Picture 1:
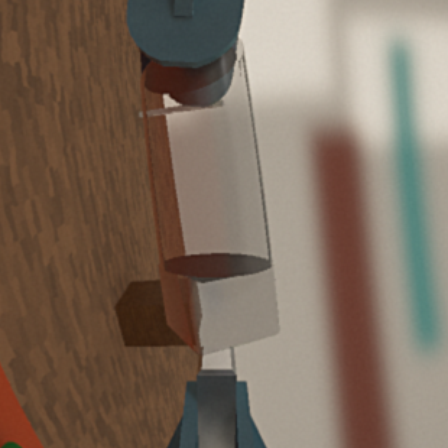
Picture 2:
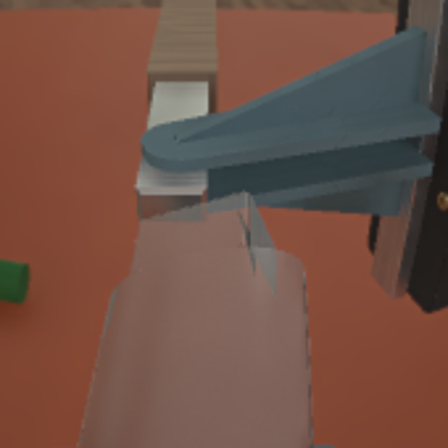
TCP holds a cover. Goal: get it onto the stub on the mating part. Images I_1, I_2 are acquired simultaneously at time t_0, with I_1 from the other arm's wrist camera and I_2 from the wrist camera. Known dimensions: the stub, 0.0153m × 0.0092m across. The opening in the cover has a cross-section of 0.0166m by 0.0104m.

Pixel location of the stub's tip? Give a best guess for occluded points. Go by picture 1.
[216, 356]
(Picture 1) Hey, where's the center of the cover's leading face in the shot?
[218, 329]
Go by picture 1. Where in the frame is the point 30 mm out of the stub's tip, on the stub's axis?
[216, 237]
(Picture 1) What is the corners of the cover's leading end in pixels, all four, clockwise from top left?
[166, 324], [232, 309], [282, 333], [198, 357]
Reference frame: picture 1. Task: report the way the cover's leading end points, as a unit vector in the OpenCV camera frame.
[0.12, 0.99, 0.02]
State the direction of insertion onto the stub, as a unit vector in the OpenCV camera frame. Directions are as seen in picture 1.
[0.00, 1.00, 0.08]
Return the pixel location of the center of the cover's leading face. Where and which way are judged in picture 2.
[208, 235]
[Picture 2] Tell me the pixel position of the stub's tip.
[171, 207]
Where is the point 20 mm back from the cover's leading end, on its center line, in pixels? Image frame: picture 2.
[202, 310]
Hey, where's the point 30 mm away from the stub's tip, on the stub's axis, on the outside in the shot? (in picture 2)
[162, 299]
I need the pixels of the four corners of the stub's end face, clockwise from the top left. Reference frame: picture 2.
[140, 194], [201, 194], [201, 221], [142, 220]
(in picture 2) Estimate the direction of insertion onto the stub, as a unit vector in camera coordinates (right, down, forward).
[0.04, -0.46, 0.89]
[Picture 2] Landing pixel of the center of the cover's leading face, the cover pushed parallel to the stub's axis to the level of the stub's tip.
[209, 206]
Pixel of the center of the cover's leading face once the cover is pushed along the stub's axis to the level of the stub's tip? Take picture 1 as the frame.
[218, 372]
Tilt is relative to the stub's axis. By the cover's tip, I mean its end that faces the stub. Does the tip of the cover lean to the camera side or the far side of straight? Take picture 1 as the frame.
It leans to the camera side, by 3°.
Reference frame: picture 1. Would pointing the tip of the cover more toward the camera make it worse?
Yes
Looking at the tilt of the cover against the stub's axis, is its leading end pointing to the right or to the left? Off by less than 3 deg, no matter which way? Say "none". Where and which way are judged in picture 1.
right
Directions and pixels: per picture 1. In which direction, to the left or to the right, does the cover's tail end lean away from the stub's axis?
left
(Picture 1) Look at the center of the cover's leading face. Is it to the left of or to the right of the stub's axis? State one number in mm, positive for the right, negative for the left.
0.5
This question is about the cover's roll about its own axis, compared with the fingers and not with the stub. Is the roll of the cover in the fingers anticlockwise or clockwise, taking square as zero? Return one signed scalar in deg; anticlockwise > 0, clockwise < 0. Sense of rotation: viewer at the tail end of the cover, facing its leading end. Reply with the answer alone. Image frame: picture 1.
23
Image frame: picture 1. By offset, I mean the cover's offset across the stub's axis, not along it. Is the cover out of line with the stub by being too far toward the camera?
Yes
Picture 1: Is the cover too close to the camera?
Yes.
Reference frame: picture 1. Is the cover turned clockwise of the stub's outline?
No.
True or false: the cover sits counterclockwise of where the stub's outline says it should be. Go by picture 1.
True.
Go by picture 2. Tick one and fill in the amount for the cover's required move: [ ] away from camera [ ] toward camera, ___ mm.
Away from camera, 0.9 mm
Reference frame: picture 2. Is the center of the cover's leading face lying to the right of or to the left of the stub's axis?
right
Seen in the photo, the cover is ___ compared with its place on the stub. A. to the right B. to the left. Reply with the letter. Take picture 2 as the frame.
A
